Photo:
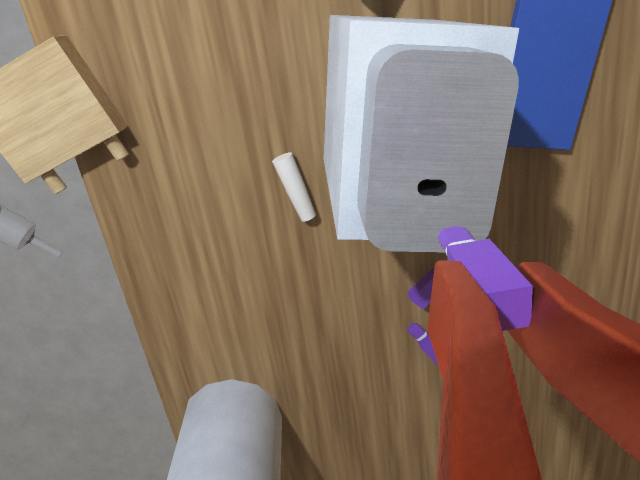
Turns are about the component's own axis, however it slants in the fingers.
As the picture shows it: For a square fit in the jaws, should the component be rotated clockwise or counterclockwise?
clockwise
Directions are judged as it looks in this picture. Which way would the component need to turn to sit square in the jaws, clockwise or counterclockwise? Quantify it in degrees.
clockwise, 11.6°
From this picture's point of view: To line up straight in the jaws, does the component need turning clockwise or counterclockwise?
clockwise
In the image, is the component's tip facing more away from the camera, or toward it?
away
